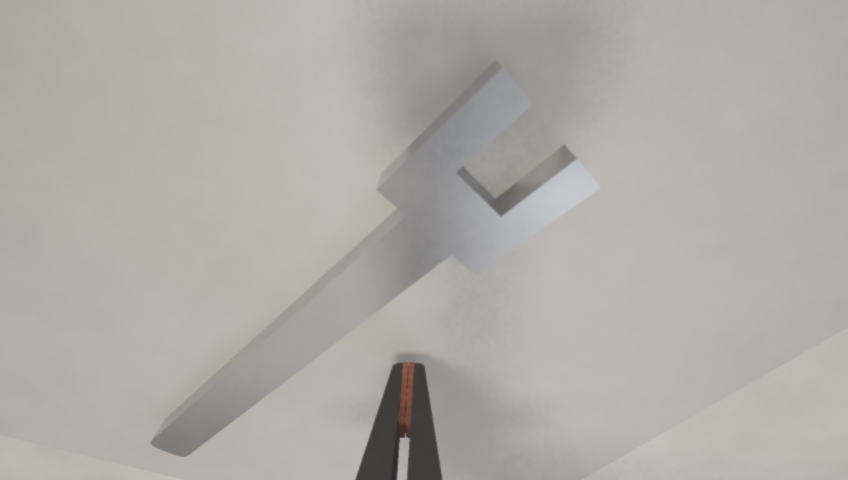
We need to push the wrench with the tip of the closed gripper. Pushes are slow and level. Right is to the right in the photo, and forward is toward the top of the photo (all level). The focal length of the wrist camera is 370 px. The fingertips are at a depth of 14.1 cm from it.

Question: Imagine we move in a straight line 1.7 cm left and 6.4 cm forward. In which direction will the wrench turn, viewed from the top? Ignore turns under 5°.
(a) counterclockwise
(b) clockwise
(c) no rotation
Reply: a

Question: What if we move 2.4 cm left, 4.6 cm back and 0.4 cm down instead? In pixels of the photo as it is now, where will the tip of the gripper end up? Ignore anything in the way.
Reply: (359, 422)

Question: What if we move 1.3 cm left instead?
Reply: (376, 368)
